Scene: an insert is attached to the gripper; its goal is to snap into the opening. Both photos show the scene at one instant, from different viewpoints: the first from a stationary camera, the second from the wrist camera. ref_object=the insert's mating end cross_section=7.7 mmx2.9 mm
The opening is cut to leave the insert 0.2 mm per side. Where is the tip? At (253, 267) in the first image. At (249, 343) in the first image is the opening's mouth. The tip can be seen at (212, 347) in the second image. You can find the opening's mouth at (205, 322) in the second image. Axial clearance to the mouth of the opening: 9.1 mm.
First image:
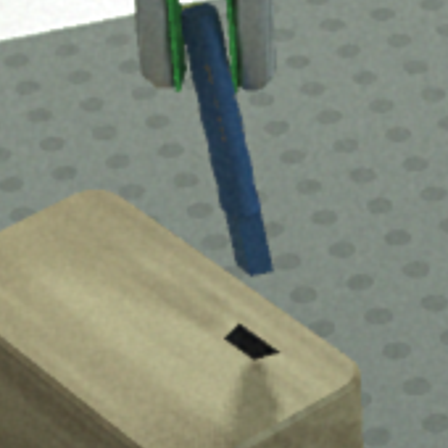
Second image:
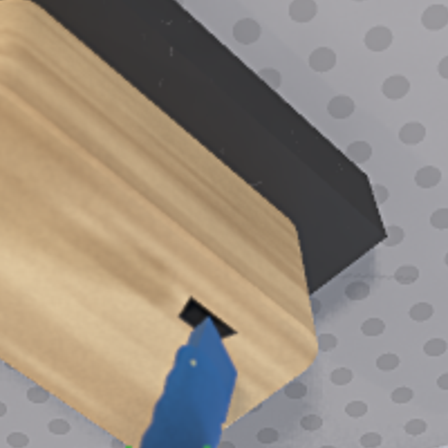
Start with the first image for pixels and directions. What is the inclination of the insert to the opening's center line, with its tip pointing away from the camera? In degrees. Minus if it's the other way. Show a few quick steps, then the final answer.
If it were straight, the insert would be seen about 54° from end-on
It's seen about 71° from end-on
Its rear end leans 71 - 54 = 17° away from the camera, so its tip points towards the camera
=> -17

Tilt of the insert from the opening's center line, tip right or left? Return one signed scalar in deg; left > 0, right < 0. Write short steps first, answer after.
Tip at (253, 267)
30 mm back along its center line: (204, 42)
If it were straight, that would be at (239, 66)
The difference has a component of 33.4 px left
At about 8.18 px/mm, that's 33.4 / 8.18 = 4.1 mm
Its rear end leans asin(4.1 / 30) = 8° that way, so its tip points right
=> -8

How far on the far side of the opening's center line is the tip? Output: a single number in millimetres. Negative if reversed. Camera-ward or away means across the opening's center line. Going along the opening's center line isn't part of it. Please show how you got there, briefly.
The first image: tip at (253, 267), opening at (249, 343)
The second image: tip at (212, 347), opening at (205, 322)
Let g be the gap along the axis, d the offset away from the first image's camera, and s the offset to the right in the first image
s ≈ 1.3 mm
In the first image it looks 9.6 mm out along the axis: 0.79 g + 0.61 d = 9.6
In the second image it looks 2.9 mm out along the axis: 0.65 g - 0.75 d - 0.09 s = 2.9
Solving: g = 9.1 mm, d = 3.9 mm
=> 3.9

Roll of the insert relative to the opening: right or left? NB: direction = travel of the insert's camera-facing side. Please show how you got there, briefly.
Across its tip, its midline runs from (243, 271) to (264, 264)
Matched to the opening, that would run from (244, 271) to (262, 263)
So it's rolled about 17° left
=> left
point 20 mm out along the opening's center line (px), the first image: (239, 216)
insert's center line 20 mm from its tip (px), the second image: (182, 440)
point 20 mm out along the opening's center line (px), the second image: (209, 444)
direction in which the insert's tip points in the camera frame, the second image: [0.18, -0.22, 0.96]
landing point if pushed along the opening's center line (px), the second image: (210, 297)
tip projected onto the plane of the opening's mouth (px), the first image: (257, 324)

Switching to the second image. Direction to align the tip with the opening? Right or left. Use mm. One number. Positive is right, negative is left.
-0.8

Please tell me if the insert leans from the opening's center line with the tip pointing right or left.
right
